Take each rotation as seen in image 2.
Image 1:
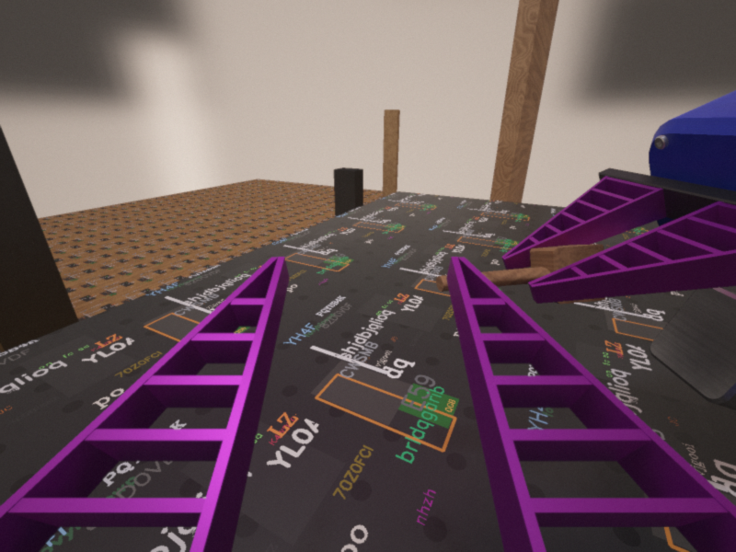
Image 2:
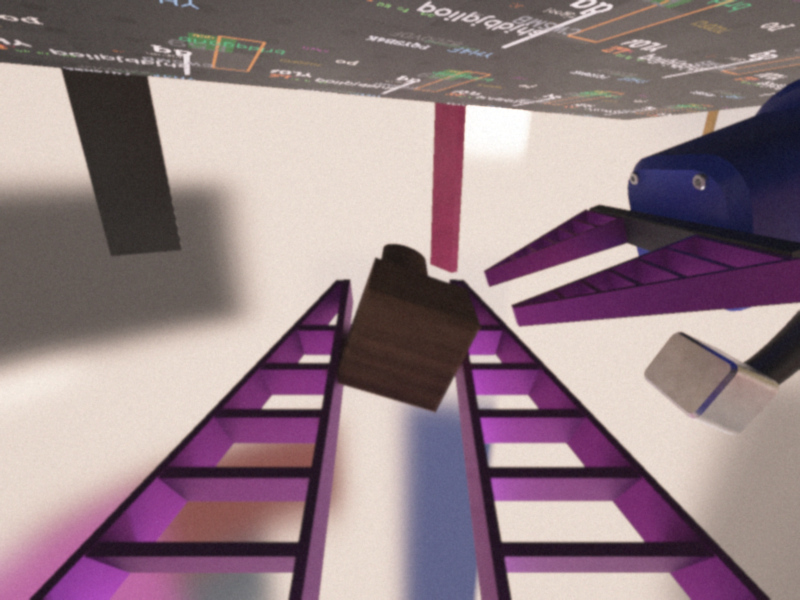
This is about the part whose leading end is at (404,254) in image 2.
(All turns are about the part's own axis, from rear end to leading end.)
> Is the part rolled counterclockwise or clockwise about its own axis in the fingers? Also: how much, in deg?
20 degrees clockwise
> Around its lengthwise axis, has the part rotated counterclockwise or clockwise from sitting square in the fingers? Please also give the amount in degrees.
20 degrees clockwise
